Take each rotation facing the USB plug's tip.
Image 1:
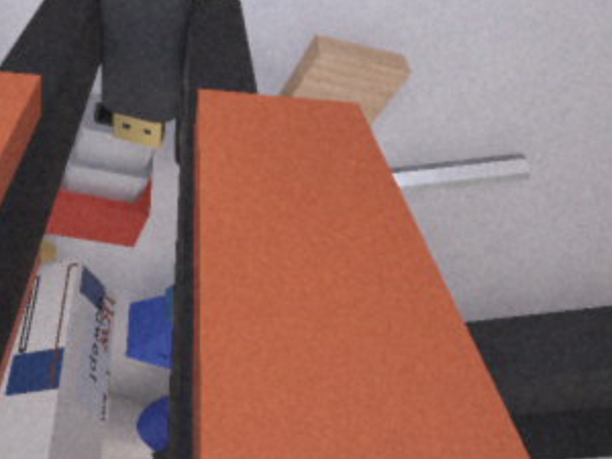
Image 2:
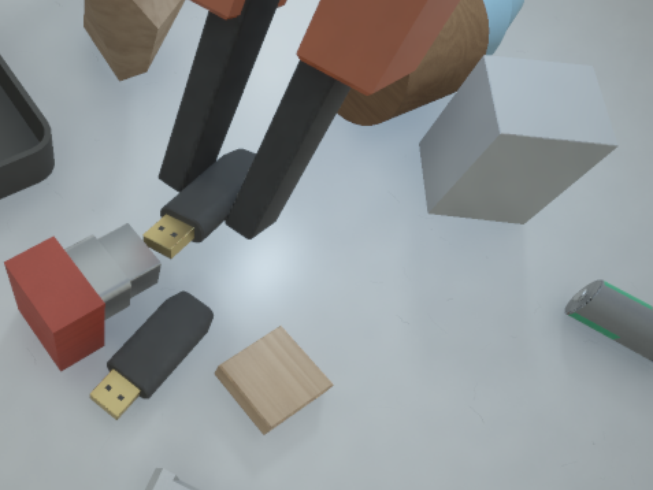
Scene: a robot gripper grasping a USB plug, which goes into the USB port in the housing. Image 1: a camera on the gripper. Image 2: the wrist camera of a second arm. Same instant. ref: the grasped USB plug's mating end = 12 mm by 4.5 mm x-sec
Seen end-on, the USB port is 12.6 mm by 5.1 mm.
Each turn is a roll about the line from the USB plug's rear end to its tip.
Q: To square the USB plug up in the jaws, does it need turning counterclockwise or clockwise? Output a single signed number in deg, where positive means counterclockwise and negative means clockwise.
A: -11.9

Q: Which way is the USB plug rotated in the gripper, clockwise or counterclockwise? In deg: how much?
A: 11.9 deg counterclockwise
